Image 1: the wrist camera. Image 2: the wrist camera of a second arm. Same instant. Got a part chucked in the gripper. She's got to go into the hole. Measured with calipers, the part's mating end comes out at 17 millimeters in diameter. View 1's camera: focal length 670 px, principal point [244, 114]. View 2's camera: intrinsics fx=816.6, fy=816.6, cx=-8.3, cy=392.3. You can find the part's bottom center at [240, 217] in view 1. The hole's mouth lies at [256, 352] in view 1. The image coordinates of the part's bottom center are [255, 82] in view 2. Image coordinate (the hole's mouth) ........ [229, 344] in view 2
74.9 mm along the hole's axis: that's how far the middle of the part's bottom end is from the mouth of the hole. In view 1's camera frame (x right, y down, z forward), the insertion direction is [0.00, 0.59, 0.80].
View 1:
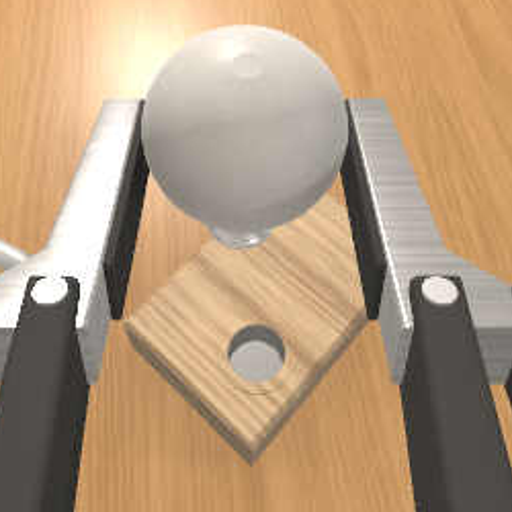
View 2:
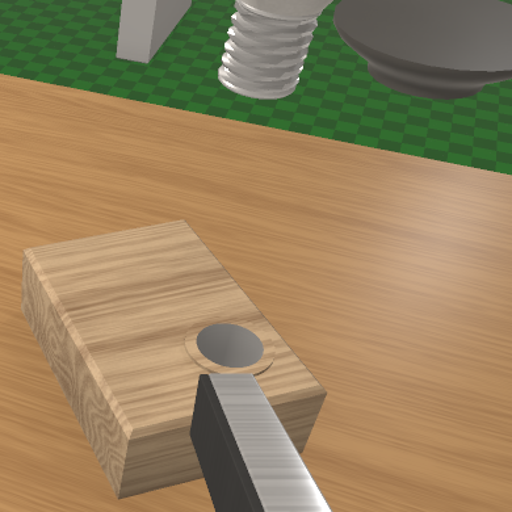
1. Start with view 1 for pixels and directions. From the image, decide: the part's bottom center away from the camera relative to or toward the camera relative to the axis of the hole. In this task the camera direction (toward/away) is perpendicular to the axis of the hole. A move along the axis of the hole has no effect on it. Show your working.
View 1: bottom at [240, 217], hole at [256, 352]
View 2: bottom at [255, 82], hole at [229, 344]
Let g be the gap along the axis, d the offset away from view 1's camera, and s the offset to the right in view 1
s ≈ -4.9 mm
In view 1 it looks 29.8 mm out along the axis: 0.29 g + 0.96 d + 0.04 s = 29.8
In view 2 it looks 55.1 mm out along the axis: 0.76 g + 0.12 d + 0.64 s = 55.1
Solving: g = 75.3 mm, d = 8.5 mm
=> Away
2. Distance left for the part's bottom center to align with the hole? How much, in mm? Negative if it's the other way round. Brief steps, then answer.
Bottom at [240, 217], hole at [256, 352]
Gap along the axis ≈ 74.9 mm
Pushed straight in, it lands at [241, 325]
Its miss has a component of 15.3 px left
Scale that way ≈ 3.11 px/mm
Offset = 15.3 / 3.11 = 4.9 mm
=> -4.9
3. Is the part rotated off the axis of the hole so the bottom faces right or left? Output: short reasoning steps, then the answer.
Bottom at [240, 217]
50 mm back along its center line: [246, 94]
If it were straight, that would be at [239, 83]
The difference has a component of 7.6 px right
At about 5.73 px/mm, that's 7.6 / 5.73 = 1.3 mm
Its top leans asin(1.3 / 50) = 1° that way, so its bottom points left
=> Left
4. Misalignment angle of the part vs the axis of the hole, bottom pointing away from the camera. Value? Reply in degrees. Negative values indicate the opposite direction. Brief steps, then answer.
Bottom at [240, 217]
50 mm back along its center line: [246, 94]
If it were straight, that would be at [239, 83]
The difference has a component of 11.2 px toward the camera
At about 4.48 px/mm, that's 11.2 / 4.48 = 2.5 mm
Its top leans asin(2.5 / 50) = 3° that way, so its bottom points away from the camera
=> 3
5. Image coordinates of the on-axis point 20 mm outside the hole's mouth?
[257, 331]
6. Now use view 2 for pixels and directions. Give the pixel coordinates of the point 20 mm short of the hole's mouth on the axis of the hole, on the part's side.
[245, 287]
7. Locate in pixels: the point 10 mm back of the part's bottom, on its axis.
[269, 34]
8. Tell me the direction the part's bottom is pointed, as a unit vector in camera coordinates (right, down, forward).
[-0.05, 0.70, 0.72]
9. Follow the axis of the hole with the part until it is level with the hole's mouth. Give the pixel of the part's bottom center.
[194, 344]
